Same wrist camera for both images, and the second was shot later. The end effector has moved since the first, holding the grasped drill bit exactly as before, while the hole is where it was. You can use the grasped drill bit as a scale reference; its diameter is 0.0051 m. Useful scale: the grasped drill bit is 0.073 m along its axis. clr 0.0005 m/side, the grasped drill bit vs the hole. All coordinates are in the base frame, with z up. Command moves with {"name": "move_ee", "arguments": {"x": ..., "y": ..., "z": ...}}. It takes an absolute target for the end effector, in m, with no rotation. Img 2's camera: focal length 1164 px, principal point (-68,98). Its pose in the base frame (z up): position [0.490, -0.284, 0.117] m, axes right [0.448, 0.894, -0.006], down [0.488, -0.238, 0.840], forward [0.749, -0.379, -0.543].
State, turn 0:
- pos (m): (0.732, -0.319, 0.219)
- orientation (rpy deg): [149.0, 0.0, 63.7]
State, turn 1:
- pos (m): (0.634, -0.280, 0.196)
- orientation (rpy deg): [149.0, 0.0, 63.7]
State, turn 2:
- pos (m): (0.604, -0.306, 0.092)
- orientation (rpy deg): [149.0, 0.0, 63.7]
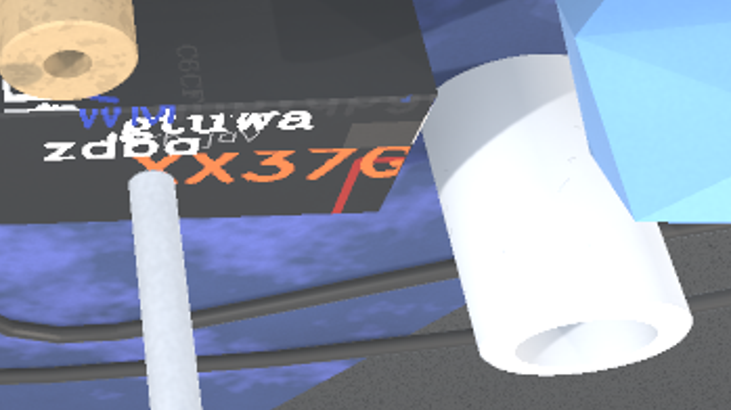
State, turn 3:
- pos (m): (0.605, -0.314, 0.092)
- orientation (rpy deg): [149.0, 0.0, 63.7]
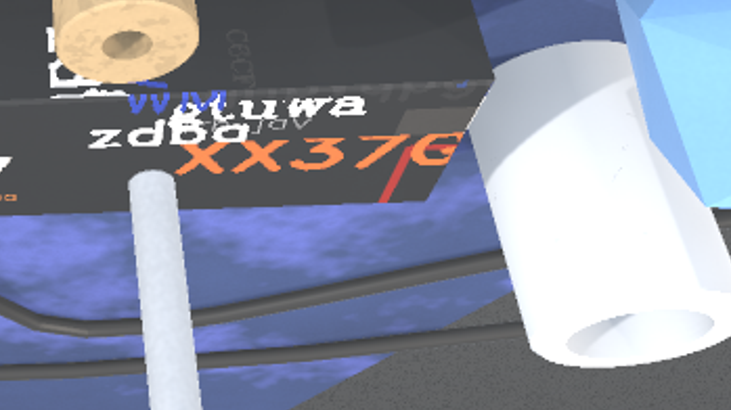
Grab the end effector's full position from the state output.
(0.605, -0.314, 0.092)
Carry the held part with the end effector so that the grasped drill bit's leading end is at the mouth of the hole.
{"name": "move_ee", "arguments": {"x": 0.602, "y": -0.314, "z": 0.075}}
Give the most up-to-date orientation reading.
[149.0, 0.0, 63.7]
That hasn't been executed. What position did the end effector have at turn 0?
(0.732, -0.319, 0.219)
